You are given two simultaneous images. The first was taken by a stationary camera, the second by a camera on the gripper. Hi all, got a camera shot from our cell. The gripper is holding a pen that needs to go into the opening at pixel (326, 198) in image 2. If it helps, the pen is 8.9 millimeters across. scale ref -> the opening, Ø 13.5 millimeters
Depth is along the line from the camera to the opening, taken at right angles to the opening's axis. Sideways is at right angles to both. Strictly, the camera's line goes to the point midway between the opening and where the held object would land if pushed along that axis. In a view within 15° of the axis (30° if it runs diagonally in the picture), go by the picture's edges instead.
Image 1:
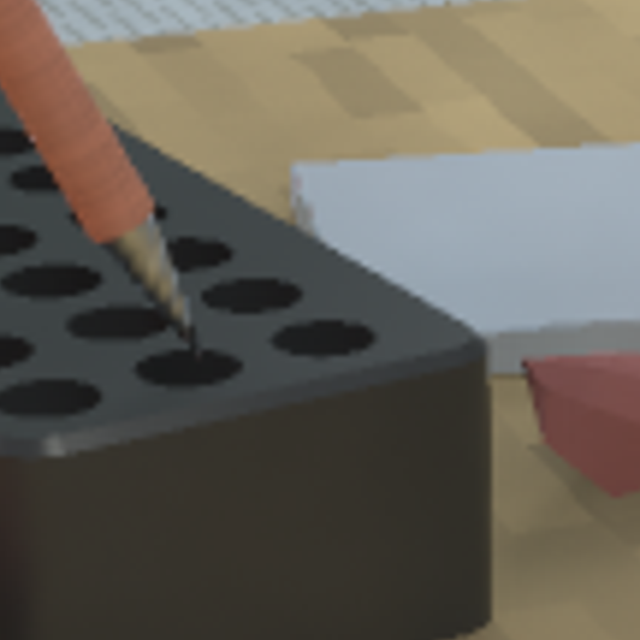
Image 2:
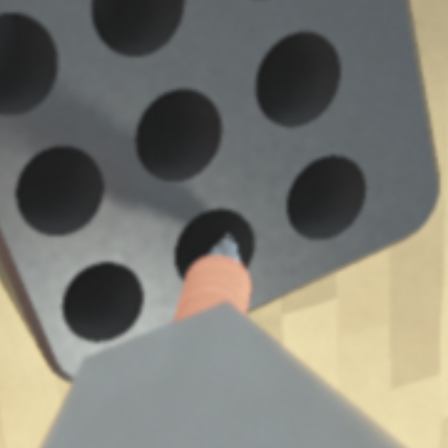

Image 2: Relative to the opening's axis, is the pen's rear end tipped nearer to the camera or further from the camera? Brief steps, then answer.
Leading end at (229, 236)
20 mm back along its center line: (218, 283)
If it were straight, that would be at (283, 279)
The difference has a component of 43.9 px nearer to the camera
At about 6.21 px/mm, that's 43.9 / 6.21 = 7.1 mm
Its rear end leans asin(7.1 / 20) = 21° that way, so its leading end points further from the camera
Answer: nearer

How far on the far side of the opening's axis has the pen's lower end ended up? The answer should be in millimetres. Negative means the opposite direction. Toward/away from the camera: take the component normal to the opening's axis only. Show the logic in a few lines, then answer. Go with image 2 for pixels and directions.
Image 2: leading end at (229, 236), opening at (326, 198)
Image 1: leading end at (202, 358), opening at (323, 338)
Let g be the gap along the axis, d the offset away from image 2's camera, and s the offset downward in image 2
s ≈ 12.7 mm
In image 2 it looks -9.6 mm out along the axis: 0.53 g + 0.85 d - 0.06 s = -9.6
In image 1 it looks -2.0 mm out along the axis: 0.94 g - 0.15 d - 0.31 s = -2.0
Solving: g = 0.4 mm, d = -10.6 mm
Answer: -10.6

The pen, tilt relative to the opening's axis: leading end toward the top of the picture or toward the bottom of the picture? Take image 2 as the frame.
up
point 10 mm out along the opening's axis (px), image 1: (322, 264)
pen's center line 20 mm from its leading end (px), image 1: (127, 229)
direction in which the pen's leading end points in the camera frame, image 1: [0.40, 0.82, 0.41]
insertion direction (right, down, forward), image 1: [-0.02, 0.95, 0.31]
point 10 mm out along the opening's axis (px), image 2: (357, 216)
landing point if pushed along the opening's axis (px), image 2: (228, 235)
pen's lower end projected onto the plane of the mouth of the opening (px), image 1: (202, 360)

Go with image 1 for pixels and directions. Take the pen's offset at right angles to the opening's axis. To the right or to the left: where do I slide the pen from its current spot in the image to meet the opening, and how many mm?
To the right, 15.3 mm

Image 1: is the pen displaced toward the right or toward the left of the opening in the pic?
toward the left
